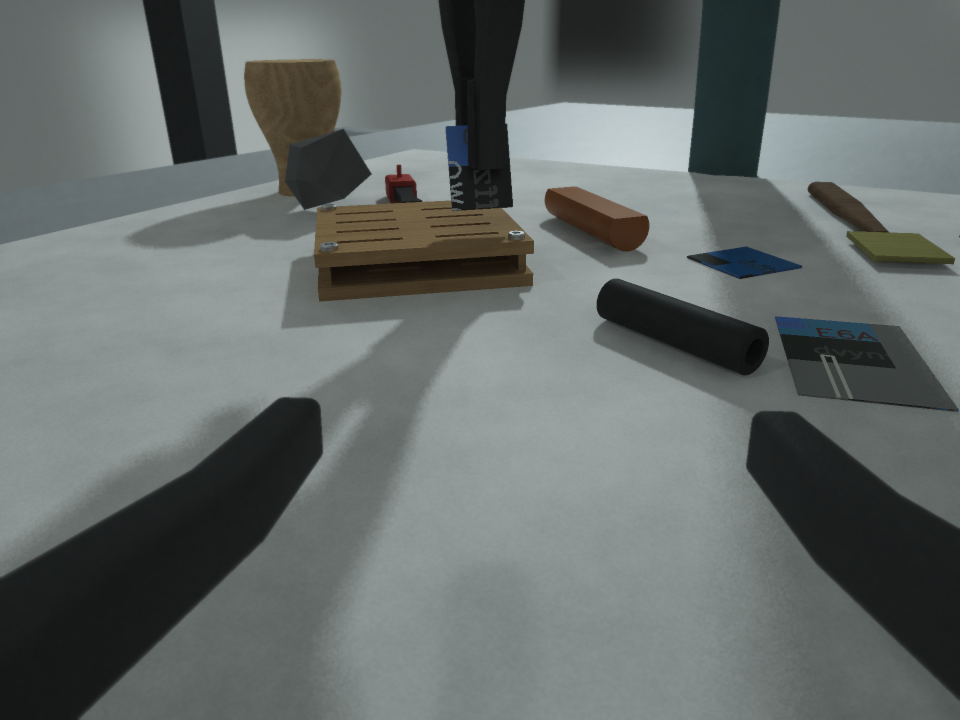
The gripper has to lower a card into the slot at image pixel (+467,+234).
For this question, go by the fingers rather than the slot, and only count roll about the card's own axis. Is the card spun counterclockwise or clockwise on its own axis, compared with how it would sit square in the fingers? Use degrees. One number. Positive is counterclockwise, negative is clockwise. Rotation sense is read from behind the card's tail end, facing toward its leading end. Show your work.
Across its leading end, its midline runs from (452, 210) to (512, 207)
Square in the fingers, that would run from (453, 209) to (510, 208)
So it's rolled about 12° clockwise
So: -12
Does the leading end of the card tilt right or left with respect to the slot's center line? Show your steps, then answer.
Leading end at (482, 208)
10 mm back along its center line: (480, 183)
If it were straight, that would be at (482, 183)
The difference has a component of 1.7 px left
At about 2.58 px/mm, that's 1.7 / 2.58 = 0.7 mm
Its tail end leans asin(0.7 / 10) = 4° that way, so its leading end points right
So: Right
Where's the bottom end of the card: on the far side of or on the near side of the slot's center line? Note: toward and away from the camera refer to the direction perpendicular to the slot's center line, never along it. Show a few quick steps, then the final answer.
Leading end at (482, 208), slot at (467, 234)
Gap along the axis ≈ 8.6 mm
Pushed straight in, it lands at (482, 230)
Its miss has a component of 3.8 px to the far side
Scale that way ≈ 0.66 px/mm
Offset = 3.8 / 0.66 = 5.8 mm
So: Far side
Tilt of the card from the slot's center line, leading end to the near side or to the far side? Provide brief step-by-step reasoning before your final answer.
If it were straight, the card would be seen about 77° from end-on
It's seen about 97° from end-on
Its tail end leans 97 - 77 = 20° to the far side, so its leading end points to the near side
So: Near side
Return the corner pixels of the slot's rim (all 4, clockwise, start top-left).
(434, 235), (497, 231), (499, 233), (435, 237)
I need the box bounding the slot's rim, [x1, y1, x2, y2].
[434, 231, 499, 237]
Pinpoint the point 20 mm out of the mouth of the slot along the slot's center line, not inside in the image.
(466, 182)
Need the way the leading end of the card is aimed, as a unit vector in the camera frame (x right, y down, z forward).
[0.08, 0.99, 0.08]
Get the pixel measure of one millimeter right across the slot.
2.6
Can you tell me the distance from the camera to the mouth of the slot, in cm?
27.9 cm
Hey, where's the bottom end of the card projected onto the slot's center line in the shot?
(466, 212)
